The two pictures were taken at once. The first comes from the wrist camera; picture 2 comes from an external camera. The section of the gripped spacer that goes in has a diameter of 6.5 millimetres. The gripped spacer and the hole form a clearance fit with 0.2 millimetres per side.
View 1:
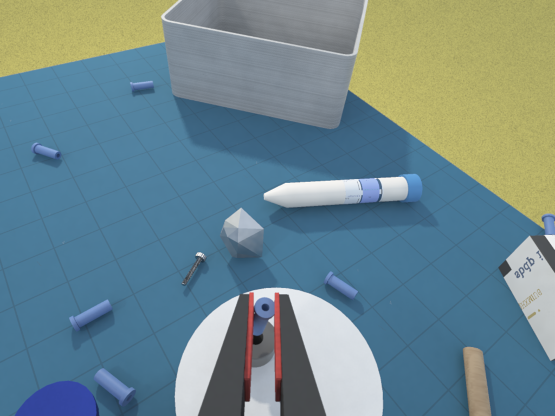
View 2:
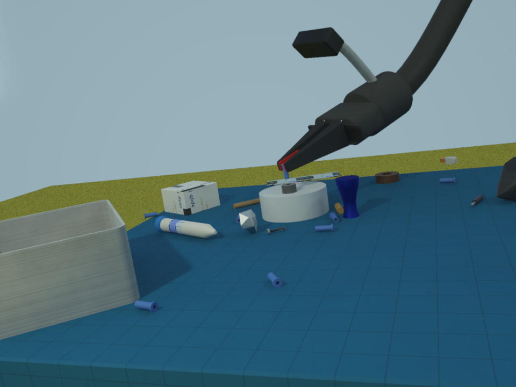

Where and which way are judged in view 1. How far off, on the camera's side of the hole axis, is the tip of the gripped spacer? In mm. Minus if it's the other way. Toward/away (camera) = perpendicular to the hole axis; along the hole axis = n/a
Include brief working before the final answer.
View 1: tip at (256, 328), hole at (255, 337)
View 2: tip at (287, 178), hole at (288, 184)
Let g be the gap along the axis, d the offset away from view 1's camera, and s the offset to the right in view 1
s ≈ 0.0 mm
In view 1 it looks 3.7 mm out along the axis: 0.37 g + 0.93 d = 3.7
In view 2 it looks 7.3 mm out along the axis: 0.98 g - 0.11 d + 0.16 s = 7.3
Solving: g = 7.6 mm, d = 1.0 mm
Final answer: -1.0

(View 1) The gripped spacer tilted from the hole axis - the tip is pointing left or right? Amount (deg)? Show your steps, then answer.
Tip at (256, 328)
20 mm back along its center line: (265, 308)
If it were straight, that would be at (258, 307)
The difference has a component of 6.5 px right
At about 2.52 px/mm, that's 6.5 / 2.52 = 2.6 mm
Its rear end leans asin(2.6 / 20) = 7° that way, so its tip points left
Final answer: 7° left
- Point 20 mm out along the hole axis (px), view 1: (257, 318)
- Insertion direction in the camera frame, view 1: [-0.08, 0.66, 0.75]
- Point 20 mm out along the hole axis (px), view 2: (286, 169)
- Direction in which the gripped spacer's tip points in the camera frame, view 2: [0.21, 0.97, 0.09]
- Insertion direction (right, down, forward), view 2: [0.14, 0.97, 0.20]
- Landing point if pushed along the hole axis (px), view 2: (287, 184)
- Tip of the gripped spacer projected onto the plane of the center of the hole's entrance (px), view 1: (255, 335)
